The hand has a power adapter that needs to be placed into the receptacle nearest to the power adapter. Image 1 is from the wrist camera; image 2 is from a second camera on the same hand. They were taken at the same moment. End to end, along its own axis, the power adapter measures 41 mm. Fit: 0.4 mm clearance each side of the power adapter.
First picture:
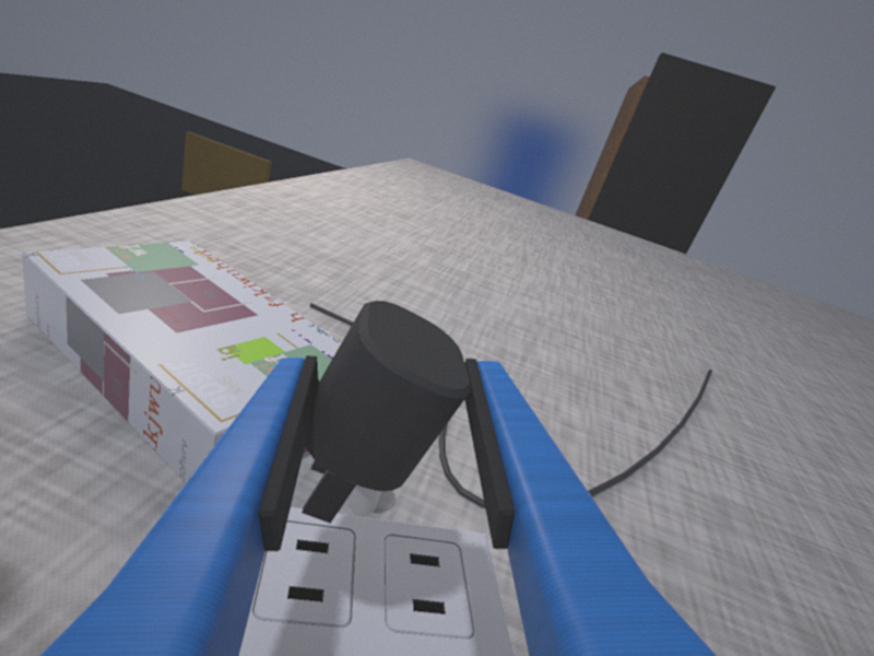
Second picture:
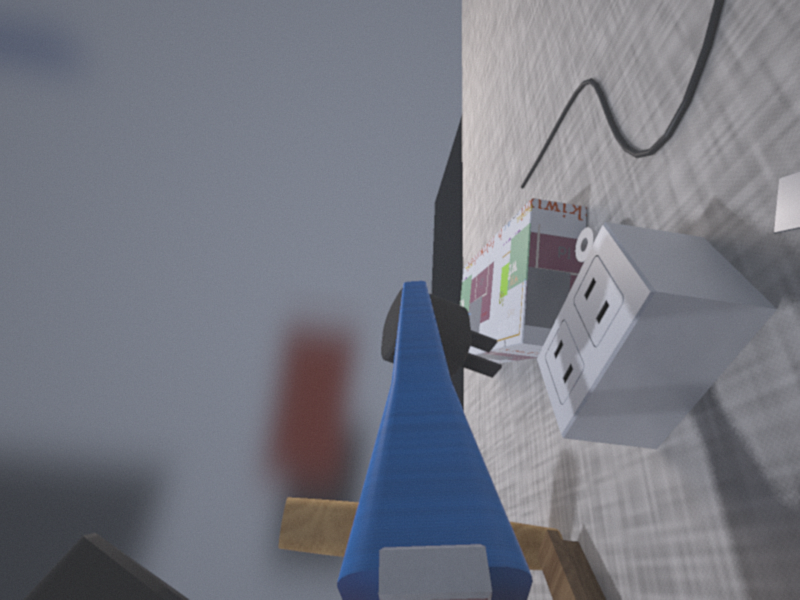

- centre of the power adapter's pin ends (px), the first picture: (319, 493)
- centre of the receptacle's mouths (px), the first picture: (309, 569)
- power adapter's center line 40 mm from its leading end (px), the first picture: (414, 346)
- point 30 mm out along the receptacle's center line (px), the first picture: (334, 475)
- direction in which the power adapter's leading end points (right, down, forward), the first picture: [-0.51, 0.79, 0.34]
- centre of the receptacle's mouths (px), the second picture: (563, 361)
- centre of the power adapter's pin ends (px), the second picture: (495, 358)
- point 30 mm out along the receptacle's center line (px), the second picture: (484, 350)
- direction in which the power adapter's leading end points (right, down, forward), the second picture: [0.92, 0.34, 0.21]
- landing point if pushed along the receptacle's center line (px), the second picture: (561, 367)
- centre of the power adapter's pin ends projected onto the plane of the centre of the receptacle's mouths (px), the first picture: (299, 572)
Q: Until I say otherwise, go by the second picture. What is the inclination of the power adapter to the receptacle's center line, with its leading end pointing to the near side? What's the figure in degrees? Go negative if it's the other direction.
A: -9
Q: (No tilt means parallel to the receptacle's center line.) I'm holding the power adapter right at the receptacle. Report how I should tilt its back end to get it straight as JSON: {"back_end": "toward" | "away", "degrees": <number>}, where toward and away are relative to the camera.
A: {"back_end": "away", "degrees": 9}
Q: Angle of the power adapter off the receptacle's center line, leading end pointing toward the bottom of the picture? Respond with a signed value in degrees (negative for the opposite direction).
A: 12
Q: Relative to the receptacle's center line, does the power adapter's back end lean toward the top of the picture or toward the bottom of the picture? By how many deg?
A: up, 12 degrees
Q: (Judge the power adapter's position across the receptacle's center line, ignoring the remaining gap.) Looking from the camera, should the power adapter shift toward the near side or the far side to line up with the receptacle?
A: Near side
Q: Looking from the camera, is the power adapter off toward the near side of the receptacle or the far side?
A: Far side
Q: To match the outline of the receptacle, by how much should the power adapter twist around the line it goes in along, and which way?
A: Anticlockwise, 2°.
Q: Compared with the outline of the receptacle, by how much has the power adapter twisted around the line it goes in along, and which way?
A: Clockwise, 2°.
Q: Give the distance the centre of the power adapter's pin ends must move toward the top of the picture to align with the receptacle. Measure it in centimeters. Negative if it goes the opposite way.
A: 0.23
